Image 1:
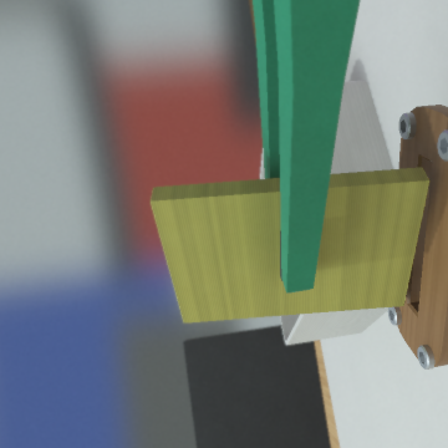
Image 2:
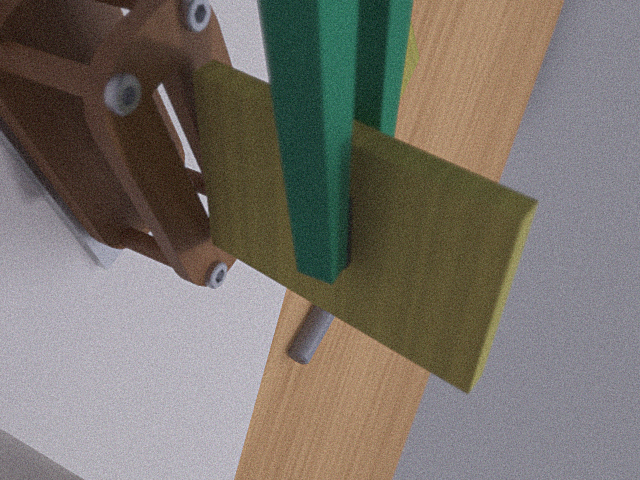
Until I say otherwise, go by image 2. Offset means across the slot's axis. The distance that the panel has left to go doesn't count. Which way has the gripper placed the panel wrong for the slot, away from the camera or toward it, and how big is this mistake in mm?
Away from the camera, 0.7 mm.
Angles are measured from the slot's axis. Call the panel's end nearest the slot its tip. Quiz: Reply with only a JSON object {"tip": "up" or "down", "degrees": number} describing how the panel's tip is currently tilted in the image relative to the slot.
{"tip": "up", "degrees": 7}
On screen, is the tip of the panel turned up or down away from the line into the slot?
up
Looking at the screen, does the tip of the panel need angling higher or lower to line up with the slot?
Lower
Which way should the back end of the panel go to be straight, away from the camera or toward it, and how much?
Away from the camera, 4 degrees.
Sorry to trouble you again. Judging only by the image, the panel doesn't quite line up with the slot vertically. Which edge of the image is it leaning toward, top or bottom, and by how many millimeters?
Top, 1.4 mm
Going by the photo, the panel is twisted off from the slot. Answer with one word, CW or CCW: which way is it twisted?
CW
